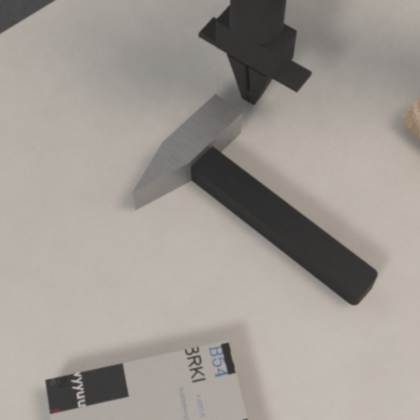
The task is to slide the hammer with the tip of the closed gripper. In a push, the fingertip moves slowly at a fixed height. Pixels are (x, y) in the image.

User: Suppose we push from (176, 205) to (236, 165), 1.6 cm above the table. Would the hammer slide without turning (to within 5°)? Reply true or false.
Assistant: false
